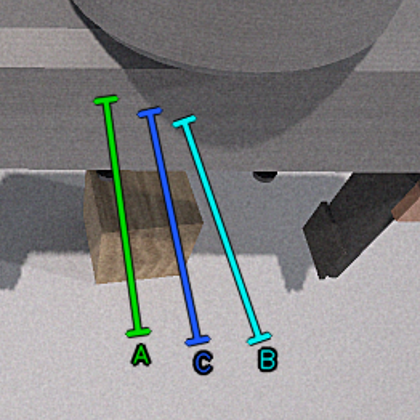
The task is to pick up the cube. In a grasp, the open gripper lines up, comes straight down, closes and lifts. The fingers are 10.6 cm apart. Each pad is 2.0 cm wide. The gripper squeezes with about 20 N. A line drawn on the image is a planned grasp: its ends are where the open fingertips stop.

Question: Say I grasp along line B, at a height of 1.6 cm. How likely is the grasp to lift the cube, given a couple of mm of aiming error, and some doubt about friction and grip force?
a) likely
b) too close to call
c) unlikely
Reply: c
